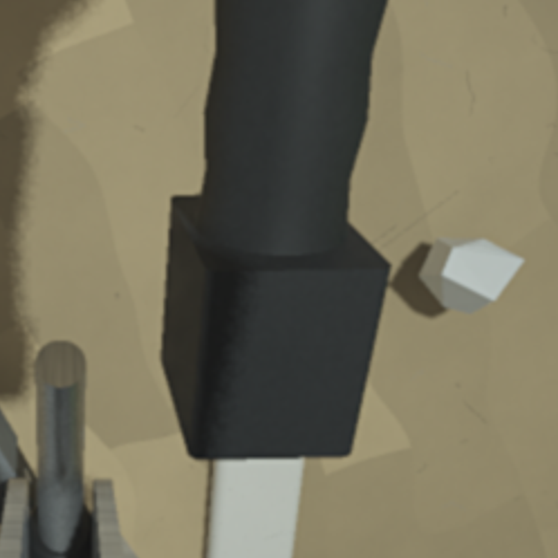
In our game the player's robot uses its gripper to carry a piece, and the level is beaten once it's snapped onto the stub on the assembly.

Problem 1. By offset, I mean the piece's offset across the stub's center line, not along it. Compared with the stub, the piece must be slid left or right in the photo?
Left
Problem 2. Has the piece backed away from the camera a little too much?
No
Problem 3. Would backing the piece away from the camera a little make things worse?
No
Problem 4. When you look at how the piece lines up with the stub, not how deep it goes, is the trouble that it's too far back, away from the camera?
No
